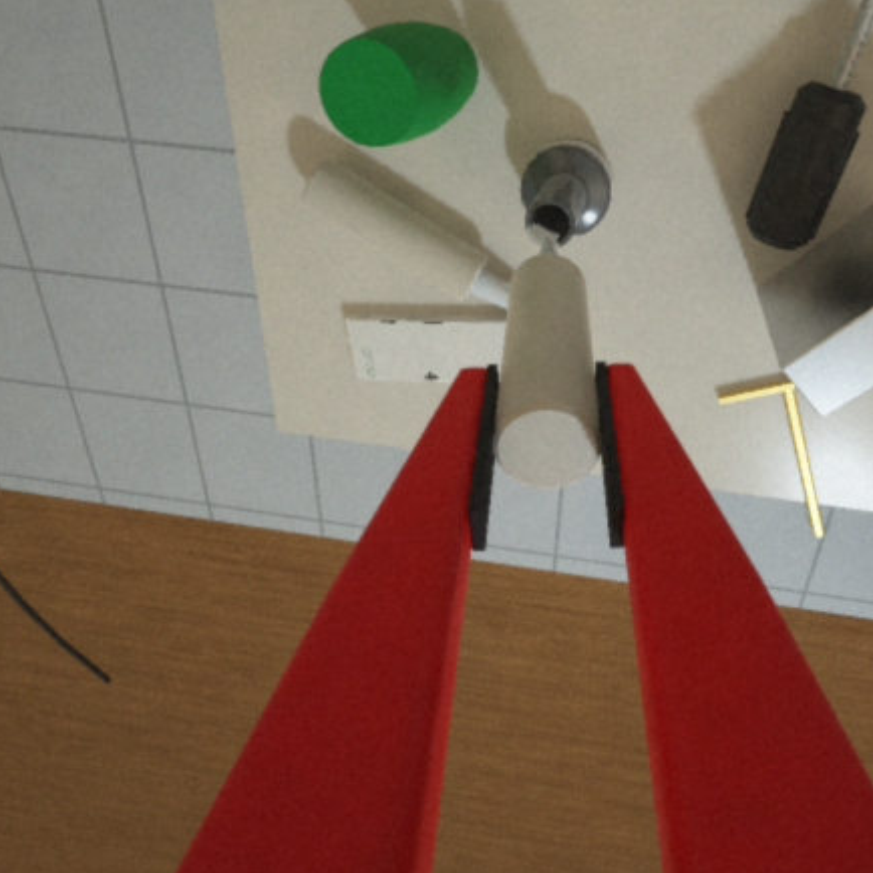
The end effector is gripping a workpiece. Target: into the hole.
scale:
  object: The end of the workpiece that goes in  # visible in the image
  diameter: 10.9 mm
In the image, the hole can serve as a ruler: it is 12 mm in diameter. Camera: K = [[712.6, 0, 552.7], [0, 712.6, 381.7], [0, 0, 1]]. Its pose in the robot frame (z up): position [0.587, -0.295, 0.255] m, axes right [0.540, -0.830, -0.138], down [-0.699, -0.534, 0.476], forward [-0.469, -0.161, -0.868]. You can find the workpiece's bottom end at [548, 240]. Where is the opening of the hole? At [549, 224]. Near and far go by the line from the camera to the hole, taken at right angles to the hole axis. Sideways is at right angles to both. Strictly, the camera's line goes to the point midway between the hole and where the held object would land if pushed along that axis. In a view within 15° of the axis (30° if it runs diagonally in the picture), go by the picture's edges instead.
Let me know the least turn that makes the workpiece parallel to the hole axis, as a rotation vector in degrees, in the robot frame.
[-9, -1, 0]
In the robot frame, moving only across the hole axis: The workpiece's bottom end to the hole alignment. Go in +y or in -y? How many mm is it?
+y, 2.2 mm
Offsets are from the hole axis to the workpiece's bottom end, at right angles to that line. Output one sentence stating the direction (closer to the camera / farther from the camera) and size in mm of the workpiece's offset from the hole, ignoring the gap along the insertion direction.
The workpiece is 3.8 mm farther from the camera.
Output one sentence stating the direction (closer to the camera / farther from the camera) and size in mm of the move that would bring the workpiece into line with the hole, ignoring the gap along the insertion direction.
Move it 3.8 mm closer to the camera.
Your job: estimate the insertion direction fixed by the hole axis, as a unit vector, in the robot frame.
[0.00, 0.00, -1.00]
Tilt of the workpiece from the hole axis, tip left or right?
Left
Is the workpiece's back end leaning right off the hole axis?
Yes
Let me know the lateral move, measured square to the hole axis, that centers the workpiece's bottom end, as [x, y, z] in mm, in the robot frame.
[3.6, 2.2, 0.0]
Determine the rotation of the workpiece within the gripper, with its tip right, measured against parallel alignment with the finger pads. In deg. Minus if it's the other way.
0
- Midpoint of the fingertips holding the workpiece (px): [547, 381]
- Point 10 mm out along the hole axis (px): [544, 234]
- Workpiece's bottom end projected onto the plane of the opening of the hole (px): [549, 238]
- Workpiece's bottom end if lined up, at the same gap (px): [548, 226]
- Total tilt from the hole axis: 9°
